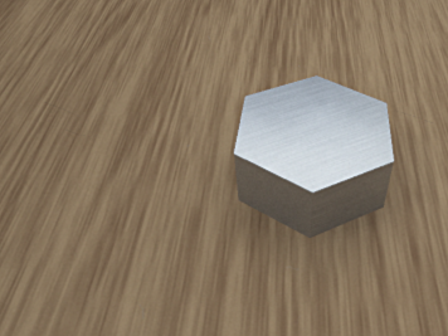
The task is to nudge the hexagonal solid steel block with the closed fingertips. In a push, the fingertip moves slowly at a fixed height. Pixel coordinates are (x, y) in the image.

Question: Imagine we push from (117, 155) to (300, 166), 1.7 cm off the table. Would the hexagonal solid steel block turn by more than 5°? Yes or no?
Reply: Yes
